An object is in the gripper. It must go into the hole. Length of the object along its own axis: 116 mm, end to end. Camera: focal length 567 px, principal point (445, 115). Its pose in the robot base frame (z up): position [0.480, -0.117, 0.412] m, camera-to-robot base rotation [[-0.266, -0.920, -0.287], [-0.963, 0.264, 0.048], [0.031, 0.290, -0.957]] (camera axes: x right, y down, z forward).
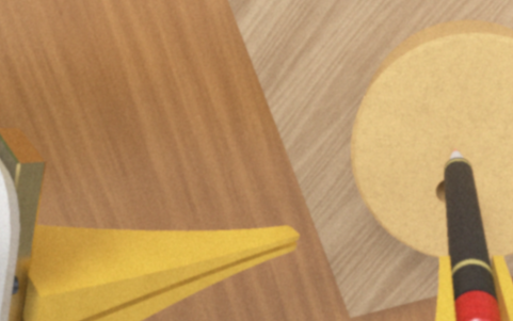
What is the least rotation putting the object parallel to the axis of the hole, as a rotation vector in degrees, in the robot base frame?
[0, -1, 0]
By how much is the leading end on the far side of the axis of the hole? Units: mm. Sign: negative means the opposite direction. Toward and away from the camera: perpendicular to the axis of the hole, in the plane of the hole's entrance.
-17.6
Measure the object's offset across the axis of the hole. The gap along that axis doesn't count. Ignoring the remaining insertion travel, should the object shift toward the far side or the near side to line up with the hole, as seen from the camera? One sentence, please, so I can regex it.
It should shift toward the far side.
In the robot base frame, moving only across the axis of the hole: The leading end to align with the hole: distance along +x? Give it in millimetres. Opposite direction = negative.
-16.7
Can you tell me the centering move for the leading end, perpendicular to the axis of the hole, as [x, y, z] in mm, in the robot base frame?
[-16.7, 7.2, 0.0]
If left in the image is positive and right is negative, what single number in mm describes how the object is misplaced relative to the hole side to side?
-4.4 mm
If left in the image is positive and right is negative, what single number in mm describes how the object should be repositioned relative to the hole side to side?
+4.4 mm
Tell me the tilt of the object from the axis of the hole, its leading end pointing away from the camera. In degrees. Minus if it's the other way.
1
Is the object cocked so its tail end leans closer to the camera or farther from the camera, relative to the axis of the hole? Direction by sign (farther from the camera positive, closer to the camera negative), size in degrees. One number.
-1
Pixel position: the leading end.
(455, 149)
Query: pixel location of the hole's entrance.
(449, 191)
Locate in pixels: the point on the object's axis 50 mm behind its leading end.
(462, 204)
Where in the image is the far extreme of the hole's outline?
(450, 203)
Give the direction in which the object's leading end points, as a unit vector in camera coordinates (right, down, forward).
[-0.02, -0.28, 0.96]
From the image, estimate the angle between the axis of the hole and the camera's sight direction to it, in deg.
25°
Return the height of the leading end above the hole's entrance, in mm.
0.2 mm
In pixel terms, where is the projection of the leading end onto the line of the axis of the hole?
(449, 191)
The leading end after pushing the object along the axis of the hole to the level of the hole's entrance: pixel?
(455, 149)
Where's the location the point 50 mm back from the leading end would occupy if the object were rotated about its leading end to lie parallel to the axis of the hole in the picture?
(463, 205)
